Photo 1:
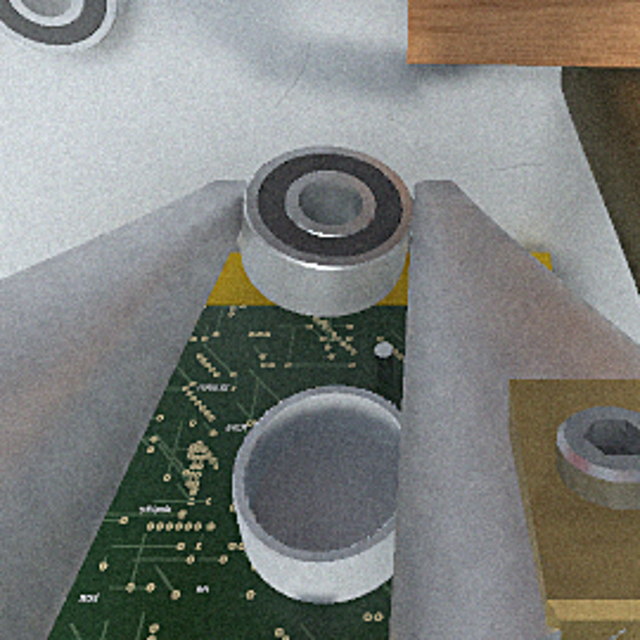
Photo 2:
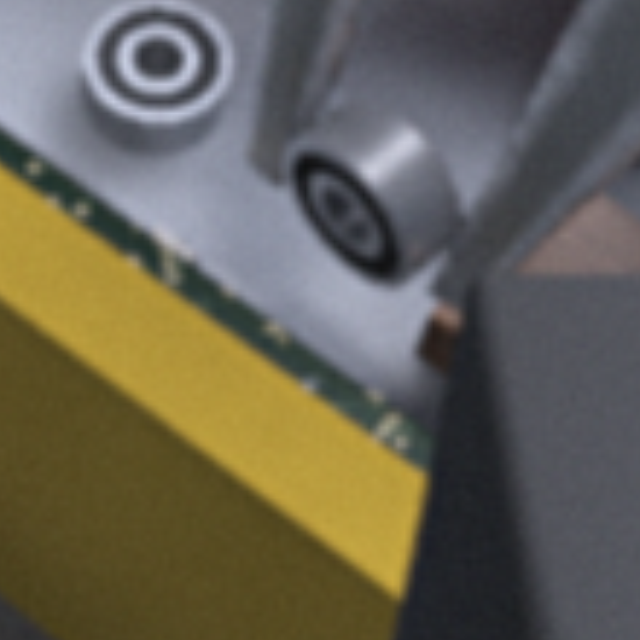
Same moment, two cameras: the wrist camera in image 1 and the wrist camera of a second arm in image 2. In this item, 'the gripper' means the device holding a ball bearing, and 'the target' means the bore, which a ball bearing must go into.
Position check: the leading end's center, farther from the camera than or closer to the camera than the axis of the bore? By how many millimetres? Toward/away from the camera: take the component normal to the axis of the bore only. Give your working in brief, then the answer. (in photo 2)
Photo 2: leading end at (345, 215), bore at (212, 320)
Photo 1: leading end at (324, 249), bore at (328, 466)
Let g be the gap along the axis, d the offset away from photo 2's camera, and s the offset to the right in photo 2
s ≈ 3.6 mm
In photo 2 it looks 22.2 mm out along the axis: 0.91 g - 0.4 d = 22.2
In photo 1 it looks 29.3 mm out along the axis: 0.53 g + 0.85 d + 0.04 s = 29.3
Solving: g = 31.0 mm, d = 15.0 mm
Final answer: farther, 15.0 mm

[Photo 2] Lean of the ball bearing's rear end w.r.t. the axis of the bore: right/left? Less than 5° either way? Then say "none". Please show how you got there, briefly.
Leading end at (345, 215)
10 mm back along its center line: (398, 173)
If it were straight, that would be at (388, 167)
The difference has a component of 11.3 px right
At about 7.42 px/mm, that's 11.3 / 7.42 = 1.5 mm
Its rear end leans asin(1.5 / 10) = 9° that way, so its leading end points left
Final answer: right

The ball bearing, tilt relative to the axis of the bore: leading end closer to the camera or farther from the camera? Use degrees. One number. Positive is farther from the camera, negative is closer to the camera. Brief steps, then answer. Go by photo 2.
Leading end at (345, 215)
10 mm back along its center line: (398, 173)
If it were straight, that would be at (388, 167)
The difference has a component of 3.0 px closer to the camera
At about 3.87 px/mm, that's 3.0 / 3.87 = 0.8 mm
Its rear end leans asin(0.8 / 10) = 5° that way, so its leading end points farther from the camera
Final answer: 5
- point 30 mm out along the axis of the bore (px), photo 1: (314, 338)
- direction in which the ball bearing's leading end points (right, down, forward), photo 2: [-0.76, 0.59, -0.26]
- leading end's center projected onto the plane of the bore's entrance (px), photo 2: (201, 375)
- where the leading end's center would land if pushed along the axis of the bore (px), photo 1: (336, 379)
